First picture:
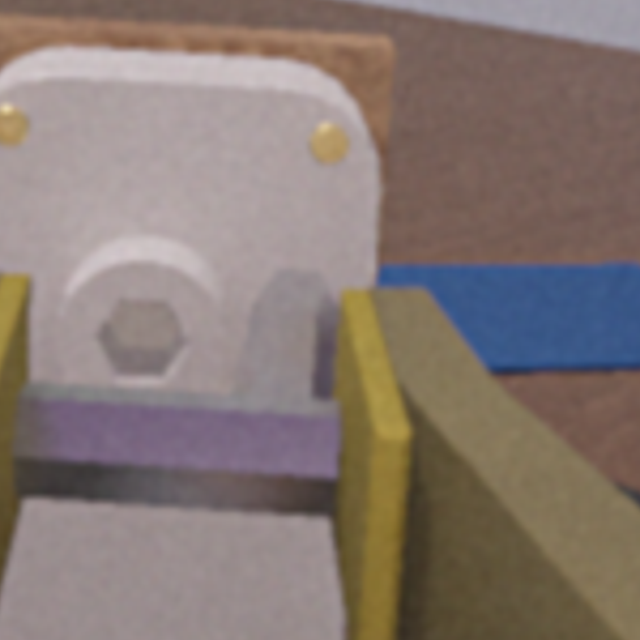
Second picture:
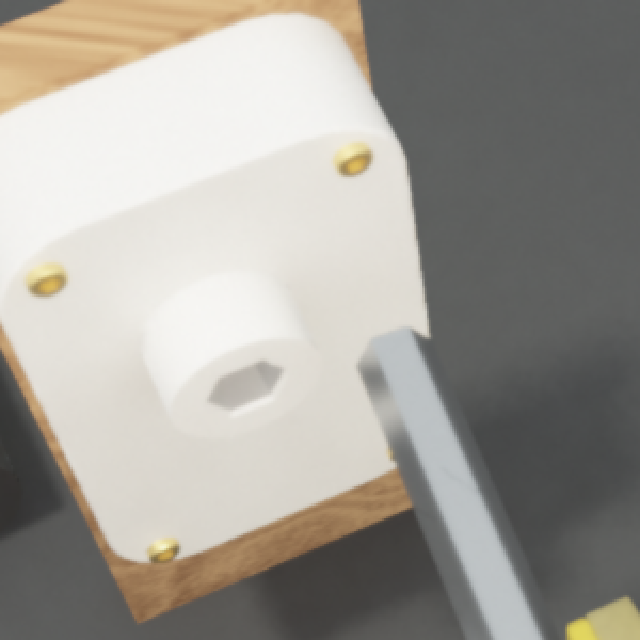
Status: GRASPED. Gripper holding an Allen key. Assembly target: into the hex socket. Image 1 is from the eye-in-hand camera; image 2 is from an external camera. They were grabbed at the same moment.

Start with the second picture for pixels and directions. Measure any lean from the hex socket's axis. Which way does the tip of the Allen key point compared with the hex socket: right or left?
Right
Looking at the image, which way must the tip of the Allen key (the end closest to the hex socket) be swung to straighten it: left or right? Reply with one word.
left
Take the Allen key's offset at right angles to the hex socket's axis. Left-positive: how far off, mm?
-14.7 mm
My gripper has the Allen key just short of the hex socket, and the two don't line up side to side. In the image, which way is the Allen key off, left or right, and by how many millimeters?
Right, 14.7 mm
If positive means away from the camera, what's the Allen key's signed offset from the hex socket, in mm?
-4.5 mm
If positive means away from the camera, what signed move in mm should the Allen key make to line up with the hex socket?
+4.5 mm
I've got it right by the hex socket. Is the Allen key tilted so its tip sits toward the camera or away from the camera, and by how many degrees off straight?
Tip away from the camera, 6°
